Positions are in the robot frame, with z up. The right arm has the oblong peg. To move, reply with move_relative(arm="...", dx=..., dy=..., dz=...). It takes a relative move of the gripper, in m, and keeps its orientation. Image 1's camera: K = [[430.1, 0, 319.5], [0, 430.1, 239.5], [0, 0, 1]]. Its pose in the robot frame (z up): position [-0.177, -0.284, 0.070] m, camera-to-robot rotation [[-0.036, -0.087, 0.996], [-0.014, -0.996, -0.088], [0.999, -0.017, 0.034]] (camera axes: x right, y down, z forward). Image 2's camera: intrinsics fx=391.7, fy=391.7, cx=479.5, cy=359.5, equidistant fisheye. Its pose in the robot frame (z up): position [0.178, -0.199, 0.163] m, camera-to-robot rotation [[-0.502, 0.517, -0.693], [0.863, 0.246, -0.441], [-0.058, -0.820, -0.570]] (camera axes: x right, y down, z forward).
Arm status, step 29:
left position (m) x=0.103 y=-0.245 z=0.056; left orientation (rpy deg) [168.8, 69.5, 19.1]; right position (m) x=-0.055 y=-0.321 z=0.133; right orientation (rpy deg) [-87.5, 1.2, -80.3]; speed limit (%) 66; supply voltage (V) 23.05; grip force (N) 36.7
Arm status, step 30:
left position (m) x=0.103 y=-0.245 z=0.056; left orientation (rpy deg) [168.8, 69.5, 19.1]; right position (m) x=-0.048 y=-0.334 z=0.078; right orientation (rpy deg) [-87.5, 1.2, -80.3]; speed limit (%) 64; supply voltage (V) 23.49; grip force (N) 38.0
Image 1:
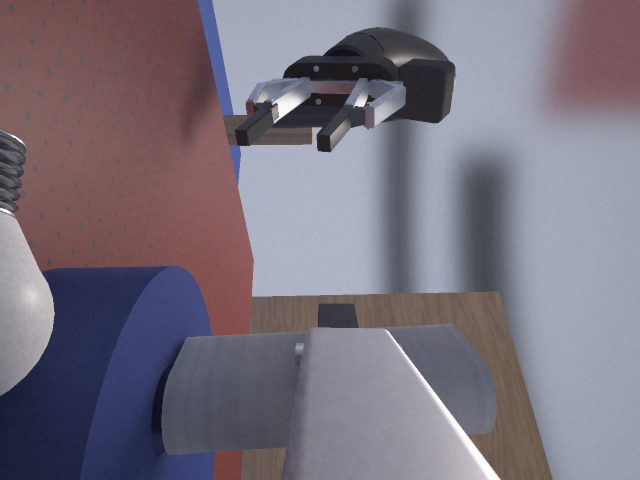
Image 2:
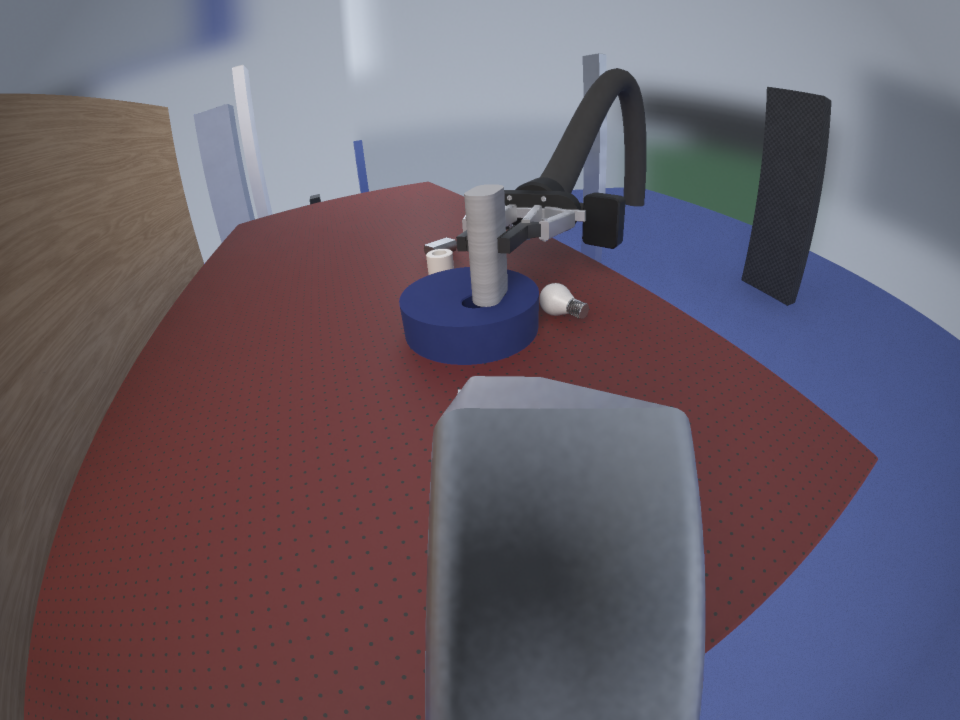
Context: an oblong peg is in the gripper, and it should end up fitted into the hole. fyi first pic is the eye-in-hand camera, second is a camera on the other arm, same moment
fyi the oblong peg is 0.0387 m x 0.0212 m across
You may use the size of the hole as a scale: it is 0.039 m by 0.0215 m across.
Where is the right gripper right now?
x=-0.048 y=-0.334 z=0.078
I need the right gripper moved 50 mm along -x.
move_relative(arm="right", dx=-0.050, dy=0.000, dz=0.000)
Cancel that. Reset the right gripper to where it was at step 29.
move_relative(arm="right", dx=-0.007, dy=0.013, dz=0.055)
